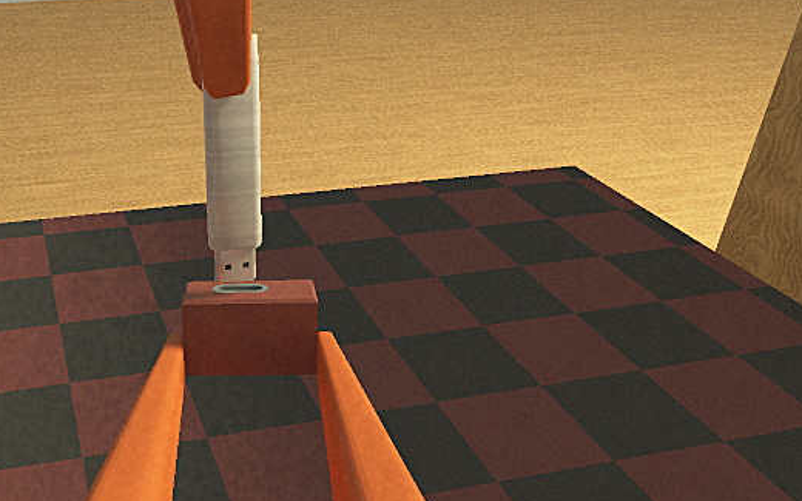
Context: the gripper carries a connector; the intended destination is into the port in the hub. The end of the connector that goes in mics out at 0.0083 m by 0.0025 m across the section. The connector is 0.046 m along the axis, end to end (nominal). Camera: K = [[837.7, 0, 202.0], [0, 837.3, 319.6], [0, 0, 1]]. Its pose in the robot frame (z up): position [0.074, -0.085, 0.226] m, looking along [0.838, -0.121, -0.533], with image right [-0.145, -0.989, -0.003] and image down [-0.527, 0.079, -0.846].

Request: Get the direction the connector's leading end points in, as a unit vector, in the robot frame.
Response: [-0.19, -0.01, -0.98]
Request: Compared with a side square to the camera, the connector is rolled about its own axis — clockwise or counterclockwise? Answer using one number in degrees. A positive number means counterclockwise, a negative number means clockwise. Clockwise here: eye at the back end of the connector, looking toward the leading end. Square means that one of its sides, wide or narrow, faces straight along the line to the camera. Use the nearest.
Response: 17
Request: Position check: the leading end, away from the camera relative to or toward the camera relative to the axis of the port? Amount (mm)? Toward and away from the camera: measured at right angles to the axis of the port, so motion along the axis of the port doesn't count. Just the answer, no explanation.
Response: toward, 3.0 mm
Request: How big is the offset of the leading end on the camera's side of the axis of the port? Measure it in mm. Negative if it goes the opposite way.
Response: 3.0
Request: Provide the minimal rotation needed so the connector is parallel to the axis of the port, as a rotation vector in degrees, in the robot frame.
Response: [0, 1, 0]
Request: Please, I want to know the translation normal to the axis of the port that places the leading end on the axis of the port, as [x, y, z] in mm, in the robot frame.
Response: [2.7, -1.4, -0.6]
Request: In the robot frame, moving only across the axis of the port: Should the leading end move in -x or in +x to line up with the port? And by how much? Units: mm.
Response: +x, 2.7 mm
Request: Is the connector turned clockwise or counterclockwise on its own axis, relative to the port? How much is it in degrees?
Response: counterclockwise, 18°
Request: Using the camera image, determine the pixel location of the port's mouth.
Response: [240, 288]
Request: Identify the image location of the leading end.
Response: [235, 280]
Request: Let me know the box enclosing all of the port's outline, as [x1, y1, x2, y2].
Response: [218, 285, 262, 290]
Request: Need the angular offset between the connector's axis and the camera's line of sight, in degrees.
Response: 71°
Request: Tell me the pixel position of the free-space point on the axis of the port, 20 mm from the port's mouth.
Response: [238, 191]
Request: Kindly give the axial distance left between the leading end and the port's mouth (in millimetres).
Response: 2.7 mm
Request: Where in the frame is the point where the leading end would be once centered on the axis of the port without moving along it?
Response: [240, 275]
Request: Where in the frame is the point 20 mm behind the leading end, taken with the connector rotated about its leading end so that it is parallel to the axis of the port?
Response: [233, 180]
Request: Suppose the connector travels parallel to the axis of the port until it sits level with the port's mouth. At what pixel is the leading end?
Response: [236, 293]
